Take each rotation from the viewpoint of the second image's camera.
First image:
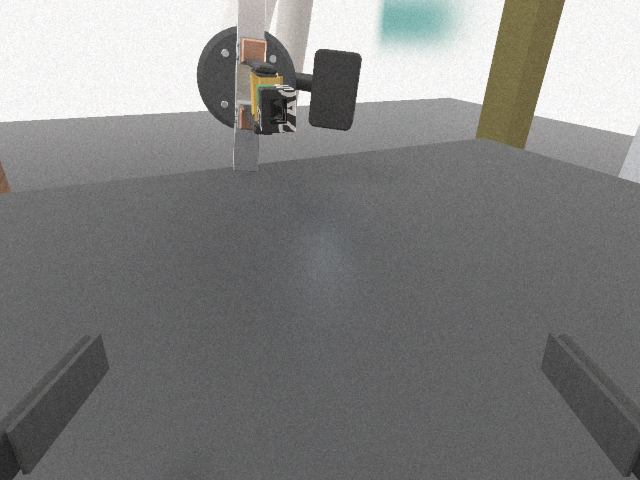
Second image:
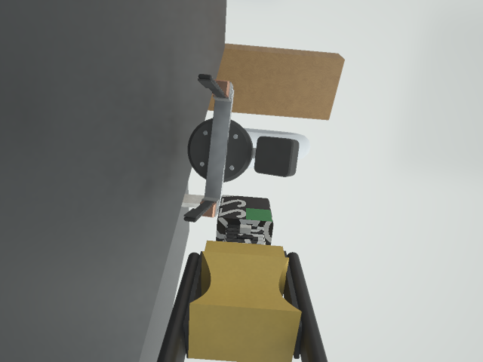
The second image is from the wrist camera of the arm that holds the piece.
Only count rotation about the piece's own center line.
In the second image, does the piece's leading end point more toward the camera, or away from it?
away

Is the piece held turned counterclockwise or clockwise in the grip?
clockwise
